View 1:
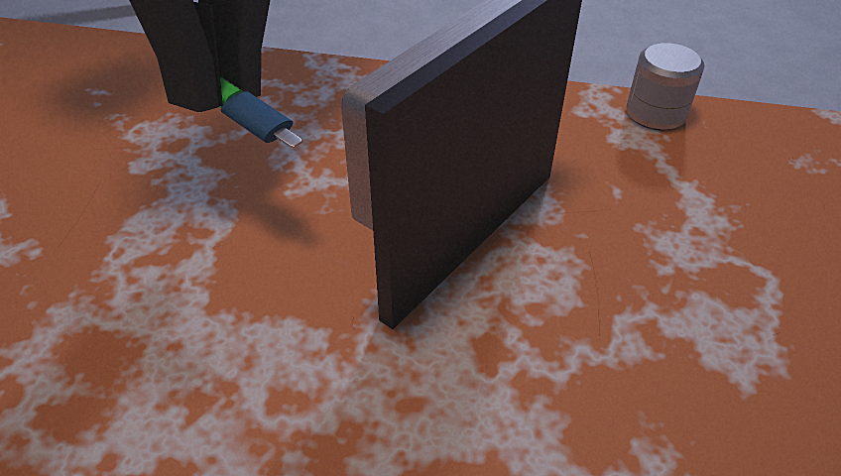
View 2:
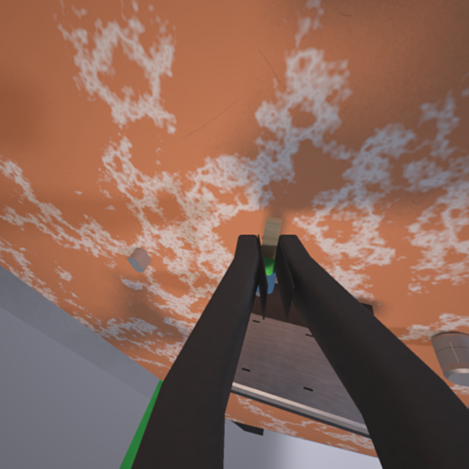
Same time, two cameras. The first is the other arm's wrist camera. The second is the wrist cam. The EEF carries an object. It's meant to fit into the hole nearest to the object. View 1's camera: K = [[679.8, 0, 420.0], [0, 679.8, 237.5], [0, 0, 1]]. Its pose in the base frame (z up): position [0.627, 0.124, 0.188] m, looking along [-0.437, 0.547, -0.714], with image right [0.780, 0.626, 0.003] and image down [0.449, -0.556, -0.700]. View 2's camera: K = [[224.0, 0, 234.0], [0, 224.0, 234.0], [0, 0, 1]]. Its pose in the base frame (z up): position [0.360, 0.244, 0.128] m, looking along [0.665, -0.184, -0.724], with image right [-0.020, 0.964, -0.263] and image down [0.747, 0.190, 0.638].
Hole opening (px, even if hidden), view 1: [375, 189]
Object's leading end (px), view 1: [297, 144]
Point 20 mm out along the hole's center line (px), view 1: [329, 164]
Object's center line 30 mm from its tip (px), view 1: [237, 103]
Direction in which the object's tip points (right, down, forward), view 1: [0.77, 0.53, -0.36]
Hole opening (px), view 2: [256, 321]
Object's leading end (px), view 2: [260, 295]
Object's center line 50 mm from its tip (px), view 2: [269, 244]
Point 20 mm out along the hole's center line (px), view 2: [258, 306]
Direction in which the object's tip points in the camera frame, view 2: [0.00, 0.67, 0.74]
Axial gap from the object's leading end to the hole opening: 34.4 mm
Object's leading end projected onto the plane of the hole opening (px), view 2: [255, 322]
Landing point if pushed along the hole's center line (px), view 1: [374, 186]

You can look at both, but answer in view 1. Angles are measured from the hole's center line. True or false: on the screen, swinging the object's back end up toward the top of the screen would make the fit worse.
True

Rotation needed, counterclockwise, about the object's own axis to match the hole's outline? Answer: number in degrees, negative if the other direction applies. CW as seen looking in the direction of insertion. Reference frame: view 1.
0.3

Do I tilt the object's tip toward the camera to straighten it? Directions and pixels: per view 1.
Yes.

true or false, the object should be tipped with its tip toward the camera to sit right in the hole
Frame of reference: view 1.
true

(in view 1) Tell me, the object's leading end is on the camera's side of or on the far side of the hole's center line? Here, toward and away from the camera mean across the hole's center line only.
Camera's side

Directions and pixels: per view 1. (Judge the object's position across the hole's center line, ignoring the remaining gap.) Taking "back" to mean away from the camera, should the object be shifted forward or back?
back

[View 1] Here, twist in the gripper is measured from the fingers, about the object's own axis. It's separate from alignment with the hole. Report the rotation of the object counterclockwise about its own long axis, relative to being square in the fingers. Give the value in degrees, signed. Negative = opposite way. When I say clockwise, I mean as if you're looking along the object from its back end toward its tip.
-15.6

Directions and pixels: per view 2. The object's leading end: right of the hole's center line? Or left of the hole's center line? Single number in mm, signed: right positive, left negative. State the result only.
-0.2

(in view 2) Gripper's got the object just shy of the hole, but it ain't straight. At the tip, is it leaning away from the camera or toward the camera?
Away

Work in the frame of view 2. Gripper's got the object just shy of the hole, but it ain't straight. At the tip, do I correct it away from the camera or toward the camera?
Toward
